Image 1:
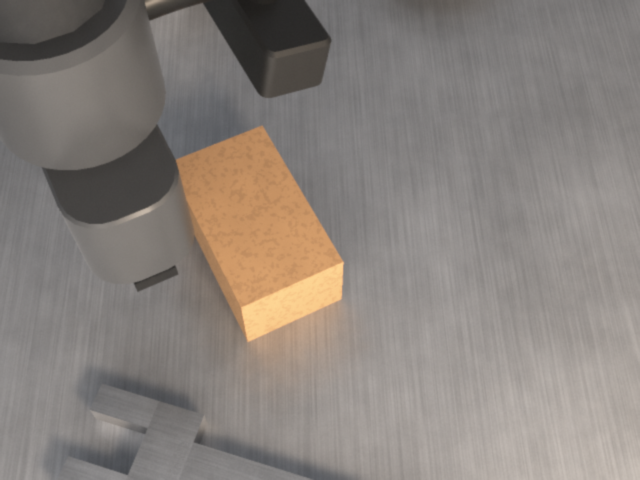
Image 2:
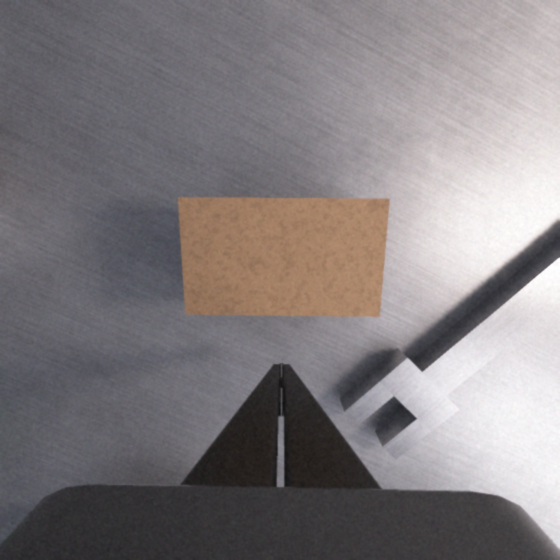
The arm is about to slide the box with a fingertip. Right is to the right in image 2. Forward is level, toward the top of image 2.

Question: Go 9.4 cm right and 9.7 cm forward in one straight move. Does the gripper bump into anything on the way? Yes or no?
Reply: Yes
